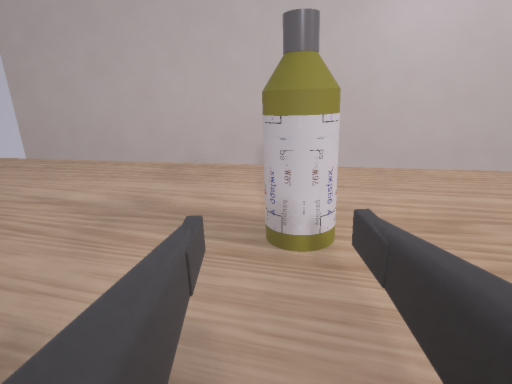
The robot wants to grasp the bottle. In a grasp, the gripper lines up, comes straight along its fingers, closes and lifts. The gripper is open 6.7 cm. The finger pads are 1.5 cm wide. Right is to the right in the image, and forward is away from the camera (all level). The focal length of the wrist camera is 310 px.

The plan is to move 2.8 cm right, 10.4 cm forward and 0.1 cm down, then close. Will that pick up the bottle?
No
